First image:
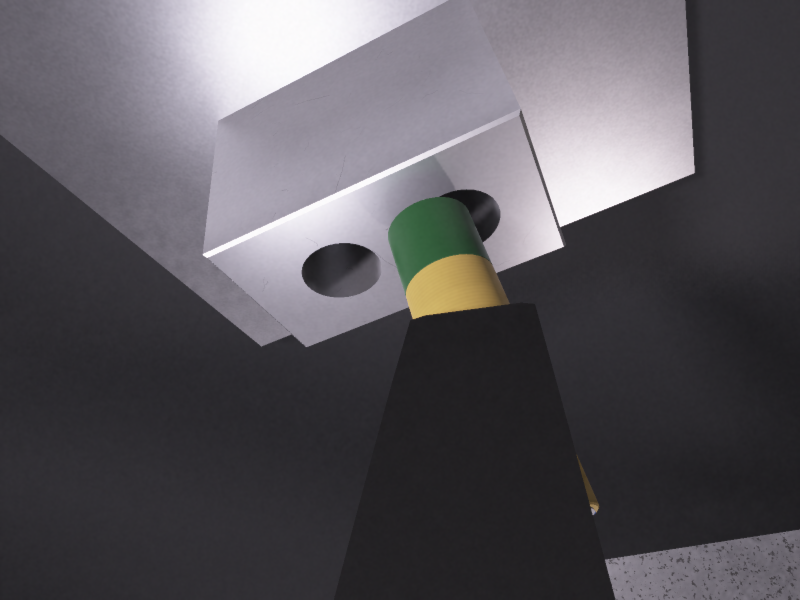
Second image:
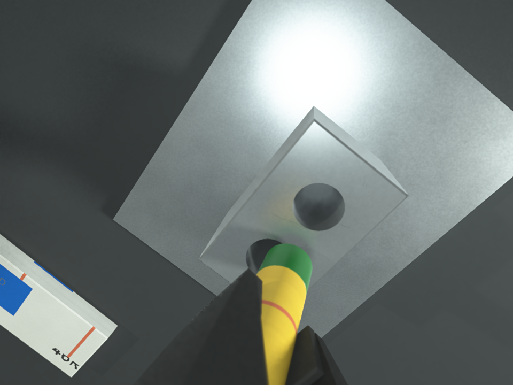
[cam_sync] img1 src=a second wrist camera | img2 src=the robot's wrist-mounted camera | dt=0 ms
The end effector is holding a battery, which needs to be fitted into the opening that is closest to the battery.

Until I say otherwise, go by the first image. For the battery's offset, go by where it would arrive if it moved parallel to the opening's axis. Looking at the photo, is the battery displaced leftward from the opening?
Yes
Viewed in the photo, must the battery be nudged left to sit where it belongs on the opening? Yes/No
No
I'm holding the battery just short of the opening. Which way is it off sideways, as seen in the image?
Left.
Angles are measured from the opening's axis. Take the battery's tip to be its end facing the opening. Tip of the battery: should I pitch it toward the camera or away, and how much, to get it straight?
Away, 4.7°
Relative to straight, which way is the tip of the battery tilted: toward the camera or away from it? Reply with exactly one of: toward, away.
toward
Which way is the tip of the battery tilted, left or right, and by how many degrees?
Left, 5.4 degrees
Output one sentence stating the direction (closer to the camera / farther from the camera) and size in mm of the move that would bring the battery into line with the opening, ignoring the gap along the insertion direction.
Move it 4 mm farther from the camera.
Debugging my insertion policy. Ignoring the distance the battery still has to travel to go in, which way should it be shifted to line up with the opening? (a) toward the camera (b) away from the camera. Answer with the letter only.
b
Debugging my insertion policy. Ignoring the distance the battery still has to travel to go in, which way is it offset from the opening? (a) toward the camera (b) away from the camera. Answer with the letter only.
a
